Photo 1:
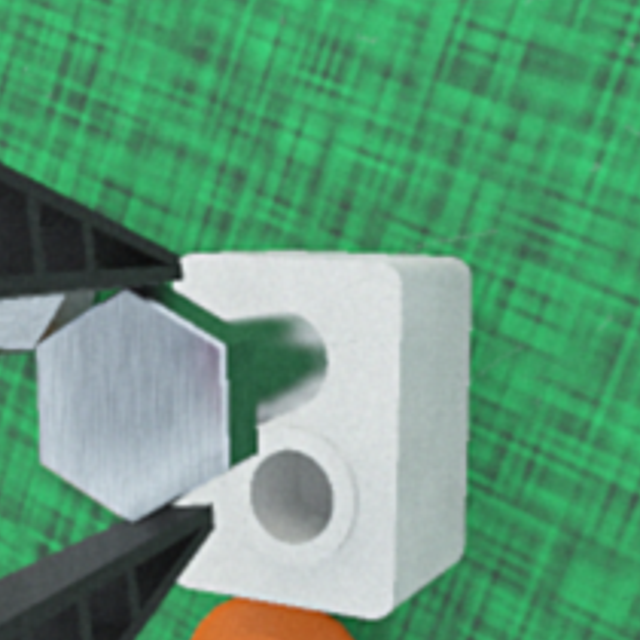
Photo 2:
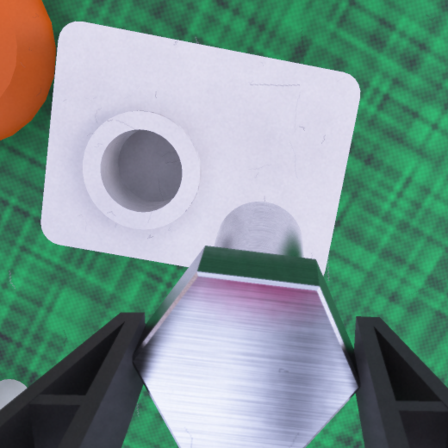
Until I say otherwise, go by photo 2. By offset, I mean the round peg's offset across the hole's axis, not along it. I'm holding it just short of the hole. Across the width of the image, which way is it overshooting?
To the right.
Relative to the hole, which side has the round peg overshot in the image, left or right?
Right
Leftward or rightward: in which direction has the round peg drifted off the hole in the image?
Rightward
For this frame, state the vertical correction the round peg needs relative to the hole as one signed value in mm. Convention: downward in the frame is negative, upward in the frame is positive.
+14 mm
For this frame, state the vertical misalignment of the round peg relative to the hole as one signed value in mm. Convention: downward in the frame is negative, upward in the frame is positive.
-14 mm
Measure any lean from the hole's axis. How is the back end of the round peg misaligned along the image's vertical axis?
Tilted down
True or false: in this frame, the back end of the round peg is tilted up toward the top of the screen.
False
